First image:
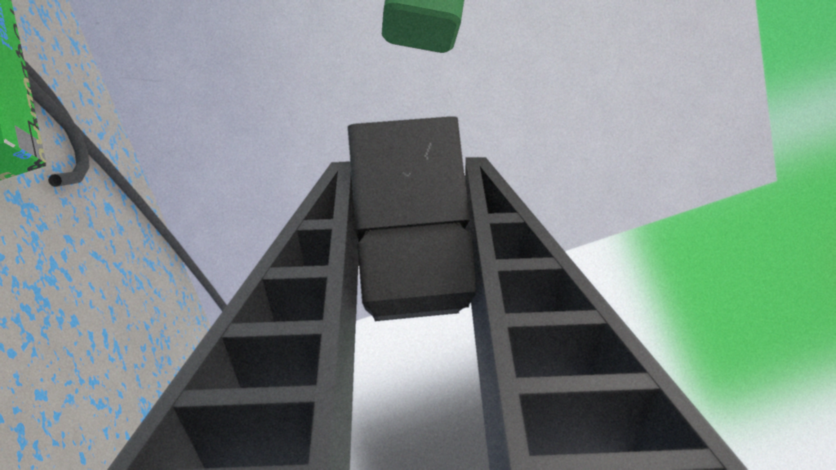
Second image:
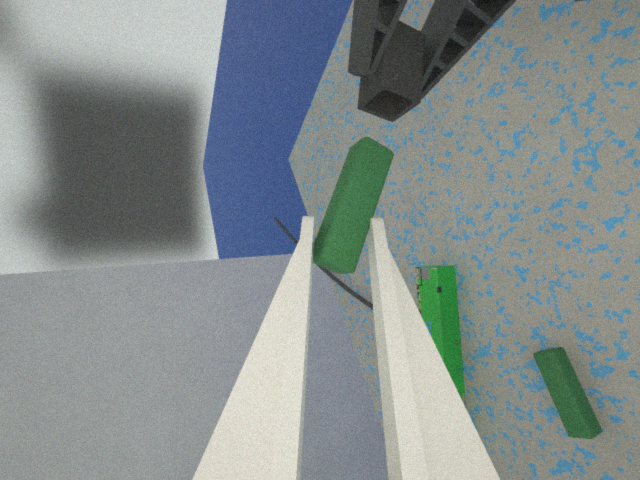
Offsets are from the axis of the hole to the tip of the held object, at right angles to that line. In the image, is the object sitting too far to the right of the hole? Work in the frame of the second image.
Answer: No
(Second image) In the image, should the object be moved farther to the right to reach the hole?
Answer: Yes
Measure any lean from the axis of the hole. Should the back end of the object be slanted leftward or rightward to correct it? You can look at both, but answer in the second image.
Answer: It should be slanted rightward.
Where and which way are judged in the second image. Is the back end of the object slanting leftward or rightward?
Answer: It slants leftward.
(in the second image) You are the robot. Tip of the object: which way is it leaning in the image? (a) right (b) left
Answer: a
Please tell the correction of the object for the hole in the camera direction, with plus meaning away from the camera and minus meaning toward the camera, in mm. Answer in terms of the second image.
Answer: +1.8 mm
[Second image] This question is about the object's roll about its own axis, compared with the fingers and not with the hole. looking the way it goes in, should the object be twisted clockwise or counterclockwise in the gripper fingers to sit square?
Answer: counterclockwise
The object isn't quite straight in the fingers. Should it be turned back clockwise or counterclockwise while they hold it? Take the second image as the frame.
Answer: It should be turned back counterclockwise, 24 degrees.
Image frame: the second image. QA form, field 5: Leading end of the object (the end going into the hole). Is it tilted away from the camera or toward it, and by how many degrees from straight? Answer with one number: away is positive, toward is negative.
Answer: 6°
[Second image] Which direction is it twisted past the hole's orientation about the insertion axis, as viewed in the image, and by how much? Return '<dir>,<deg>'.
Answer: counterclockwise,3
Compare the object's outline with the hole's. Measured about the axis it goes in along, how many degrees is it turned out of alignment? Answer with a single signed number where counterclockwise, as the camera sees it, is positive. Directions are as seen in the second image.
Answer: +3 degrees
